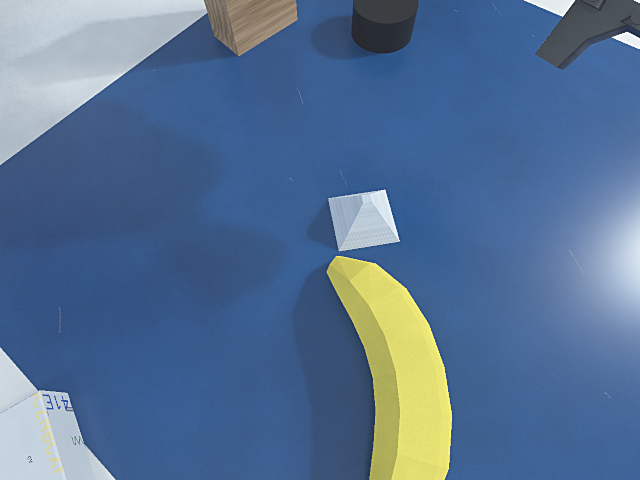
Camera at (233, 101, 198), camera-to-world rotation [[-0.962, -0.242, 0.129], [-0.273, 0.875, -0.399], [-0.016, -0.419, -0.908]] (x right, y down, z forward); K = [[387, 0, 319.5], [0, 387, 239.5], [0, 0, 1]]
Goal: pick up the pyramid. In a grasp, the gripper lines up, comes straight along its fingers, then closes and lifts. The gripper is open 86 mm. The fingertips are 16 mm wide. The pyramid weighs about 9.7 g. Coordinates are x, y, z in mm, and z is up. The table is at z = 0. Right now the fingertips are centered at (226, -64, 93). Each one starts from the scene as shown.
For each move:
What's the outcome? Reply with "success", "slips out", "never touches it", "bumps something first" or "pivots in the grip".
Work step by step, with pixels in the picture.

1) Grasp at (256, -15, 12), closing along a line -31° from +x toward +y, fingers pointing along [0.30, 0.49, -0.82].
Open fingertips: (293, 145) and (400, 239)
Their height above the table: 12 mm
Way in: clear.
The fingers overlap it by 10 mm from their tips.
They meet a corner or a slope.
That's too steep for friction to hold.
Answer: slips out

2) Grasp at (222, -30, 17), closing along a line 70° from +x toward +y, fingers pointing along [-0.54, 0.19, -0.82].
Open fingertips: (367, 232) and (445, 126)
Their height above the table: 17 mm
Way in: clear.
The fingers overlap it by 13 mm from their tips.
They meet a corner or a slope.
That's too steep for friction to hold.
Answer: slips out
